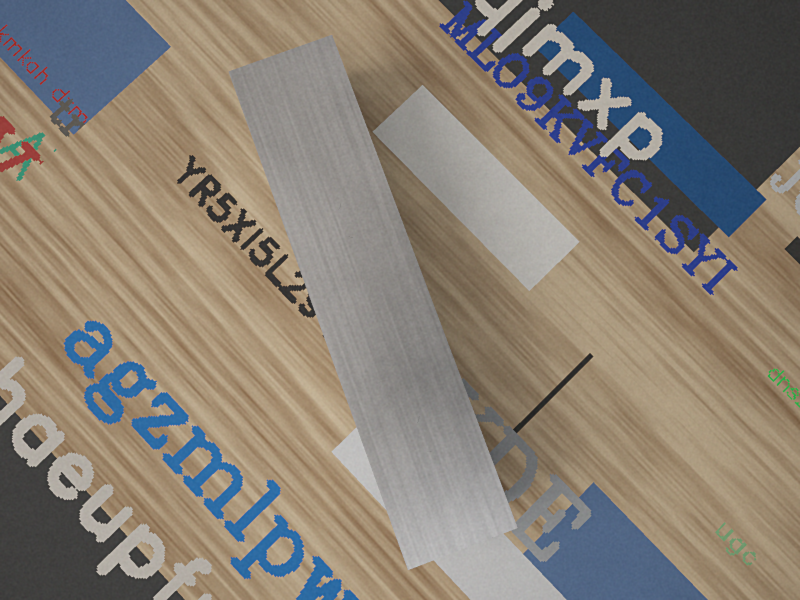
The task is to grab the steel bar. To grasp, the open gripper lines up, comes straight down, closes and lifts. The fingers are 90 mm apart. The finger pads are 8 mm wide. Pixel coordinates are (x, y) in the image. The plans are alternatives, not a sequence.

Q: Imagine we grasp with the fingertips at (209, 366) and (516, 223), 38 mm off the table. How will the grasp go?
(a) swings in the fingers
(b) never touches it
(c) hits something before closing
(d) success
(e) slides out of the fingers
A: b

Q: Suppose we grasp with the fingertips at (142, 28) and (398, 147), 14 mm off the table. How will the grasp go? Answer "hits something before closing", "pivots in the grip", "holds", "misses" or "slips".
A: slips

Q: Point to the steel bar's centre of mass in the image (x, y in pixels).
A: (370, 296)

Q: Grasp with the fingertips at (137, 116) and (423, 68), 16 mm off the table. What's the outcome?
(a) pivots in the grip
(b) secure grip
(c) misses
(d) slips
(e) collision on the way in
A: a

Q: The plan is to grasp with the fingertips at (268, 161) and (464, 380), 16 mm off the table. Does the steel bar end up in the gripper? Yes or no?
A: No

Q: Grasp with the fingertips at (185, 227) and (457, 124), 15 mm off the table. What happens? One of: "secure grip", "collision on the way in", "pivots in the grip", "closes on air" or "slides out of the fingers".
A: pivots in the grip

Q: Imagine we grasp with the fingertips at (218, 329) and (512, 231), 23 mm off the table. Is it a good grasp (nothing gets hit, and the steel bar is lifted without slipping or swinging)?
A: Yes

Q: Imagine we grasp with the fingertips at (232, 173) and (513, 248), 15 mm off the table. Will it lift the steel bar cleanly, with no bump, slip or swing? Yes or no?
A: No
